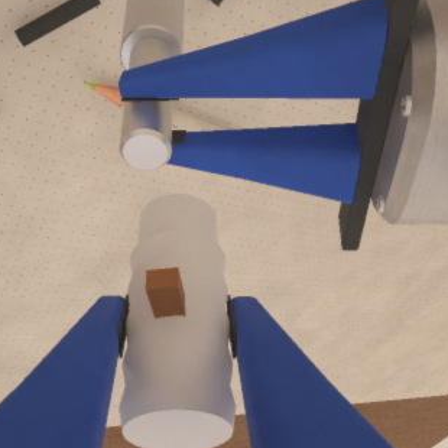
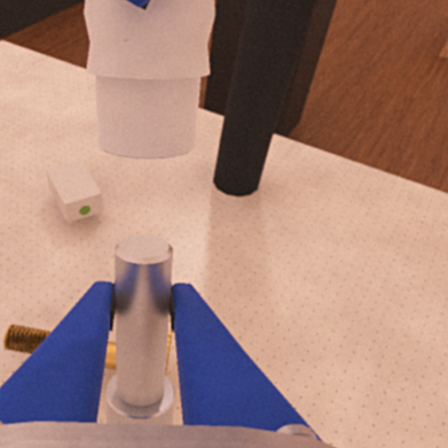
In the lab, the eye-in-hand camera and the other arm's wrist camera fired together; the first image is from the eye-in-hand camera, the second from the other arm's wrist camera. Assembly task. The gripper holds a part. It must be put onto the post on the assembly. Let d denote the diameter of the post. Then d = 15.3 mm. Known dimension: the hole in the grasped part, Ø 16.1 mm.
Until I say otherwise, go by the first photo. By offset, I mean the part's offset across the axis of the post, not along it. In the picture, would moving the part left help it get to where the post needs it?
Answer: Yes
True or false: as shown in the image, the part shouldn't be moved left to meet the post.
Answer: False
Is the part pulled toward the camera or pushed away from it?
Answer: pulled
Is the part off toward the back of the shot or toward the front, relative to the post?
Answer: Toward the front
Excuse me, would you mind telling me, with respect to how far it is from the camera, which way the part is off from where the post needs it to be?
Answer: Too near the camera
